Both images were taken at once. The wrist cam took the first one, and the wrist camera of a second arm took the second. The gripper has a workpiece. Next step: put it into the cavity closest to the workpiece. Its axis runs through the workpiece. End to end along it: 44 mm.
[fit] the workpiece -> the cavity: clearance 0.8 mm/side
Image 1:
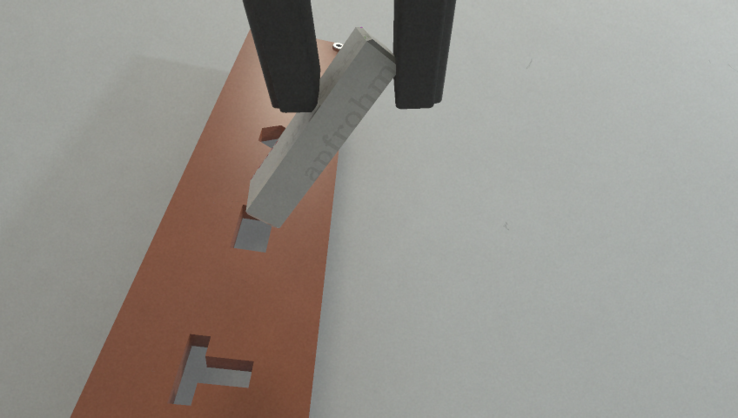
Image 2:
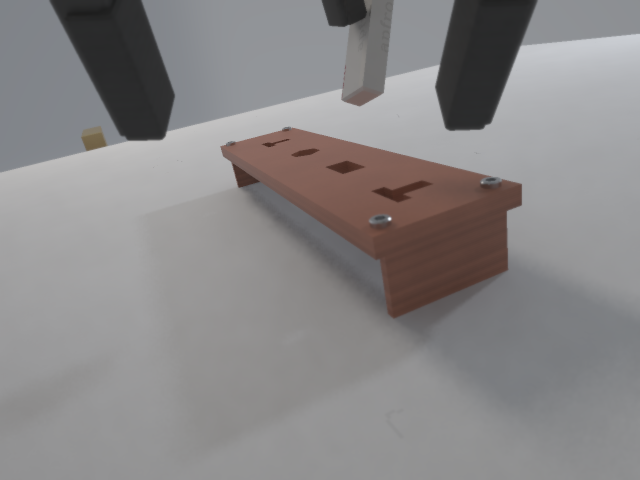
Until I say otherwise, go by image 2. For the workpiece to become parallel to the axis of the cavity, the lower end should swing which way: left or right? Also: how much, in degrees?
15 degrees right
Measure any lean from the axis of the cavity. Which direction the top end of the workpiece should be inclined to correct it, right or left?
It should be inclined to the left.
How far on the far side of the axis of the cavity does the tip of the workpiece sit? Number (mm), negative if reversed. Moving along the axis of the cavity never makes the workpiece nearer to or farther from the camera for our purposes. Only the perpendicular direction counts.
-10.3
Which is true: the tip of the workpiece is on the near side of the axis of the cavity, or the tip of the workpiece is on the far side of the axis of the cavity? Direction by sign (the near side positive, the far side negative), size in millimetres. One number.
10.3
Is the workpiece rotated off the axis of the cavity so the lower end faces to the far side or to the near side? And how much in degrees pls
29 degrees to the near side
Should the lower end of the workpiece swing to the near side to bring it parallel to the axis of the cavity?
no
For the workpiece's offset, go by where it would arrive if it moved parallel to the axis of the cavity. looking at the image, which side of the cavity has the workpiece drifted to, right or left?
right
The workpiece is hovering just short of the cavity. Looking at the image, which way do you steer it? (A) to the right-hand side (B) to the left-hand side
B
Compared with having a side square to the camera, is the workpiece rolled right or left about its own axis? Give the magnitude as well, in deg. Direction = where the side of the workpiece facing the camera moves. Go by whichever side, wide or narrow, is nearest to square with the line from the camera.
28 degrees right
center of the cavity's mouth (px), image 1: (253, 227)
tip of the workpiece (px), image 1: (262, 205)
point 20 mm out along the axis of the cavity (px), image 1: (255, 177)
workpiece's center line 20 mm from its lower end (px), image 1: (311, 137)
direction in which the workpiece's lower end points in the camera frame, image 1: [-0.61, 0.72, 0.33]
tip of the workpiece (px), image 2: (361, 98)
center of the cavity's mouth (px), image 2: (344, 167)
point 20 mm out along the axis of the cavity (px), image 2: (336, 113)
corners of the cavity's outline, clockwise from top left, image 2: (324, 167), (346, 160), (366, 167), (342, 174)
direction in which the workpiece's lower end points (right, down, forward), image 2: [-0.11, 0.99, -0.07]
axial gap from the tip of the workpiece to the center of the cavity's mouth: 24.8 mm
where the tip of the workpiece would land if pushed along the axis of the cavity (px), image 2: (371, 169)
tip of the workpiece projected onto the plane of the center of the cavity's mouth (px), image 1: (259, 268)
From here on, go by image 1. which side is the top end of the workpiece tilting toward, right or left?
right
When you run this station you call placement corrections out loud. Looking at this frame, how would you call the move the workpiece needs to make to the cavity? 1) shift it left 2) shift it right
1
